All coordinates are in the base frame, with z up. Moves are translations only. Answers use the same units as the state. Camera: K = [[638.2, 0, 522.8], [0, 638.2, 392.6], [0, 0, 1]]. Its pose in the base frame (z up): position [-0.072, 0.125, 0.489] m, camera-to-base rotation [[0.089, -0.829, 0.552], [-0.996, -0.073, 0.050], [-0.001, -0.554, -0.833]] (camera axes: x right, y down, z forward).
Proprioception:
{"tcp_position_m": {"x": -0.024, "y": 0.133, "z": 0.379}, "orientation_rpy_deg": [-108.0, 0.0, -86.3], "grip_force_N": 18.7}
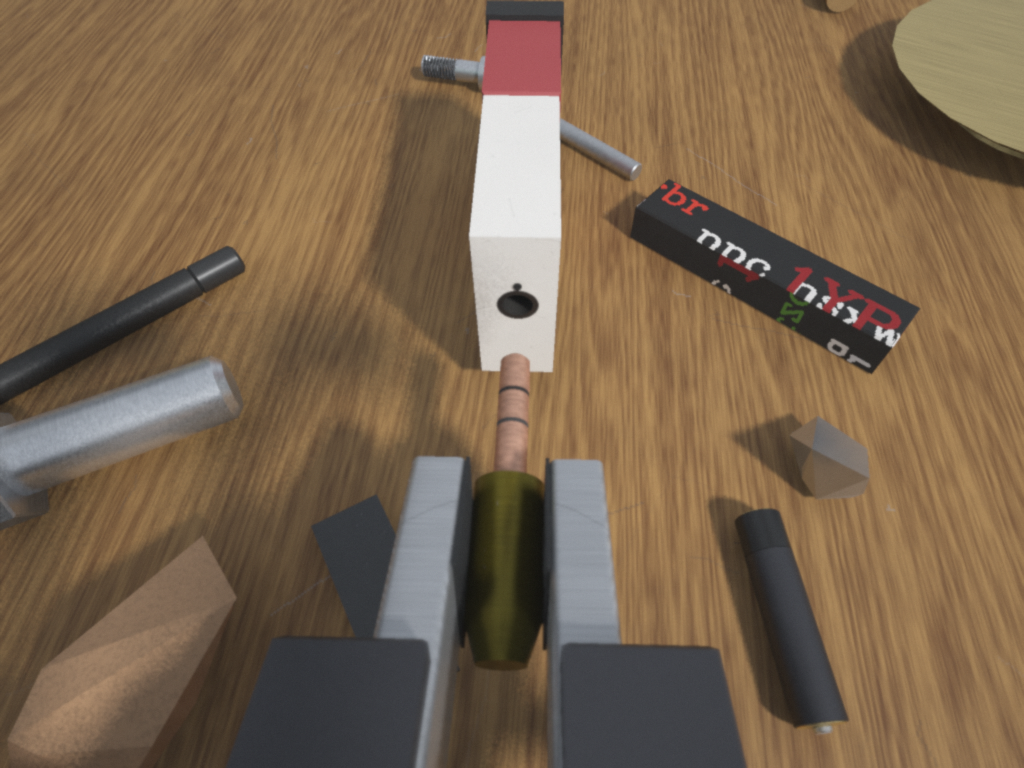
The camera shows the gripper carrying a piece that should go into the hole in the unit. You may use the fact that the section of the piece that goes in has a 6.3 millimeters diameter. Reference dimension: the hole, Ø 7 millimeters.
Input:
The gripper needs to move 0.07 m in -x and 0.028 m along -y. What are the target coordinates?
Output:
{"x": -0.094, "y": 0.105, "z": 0.379}
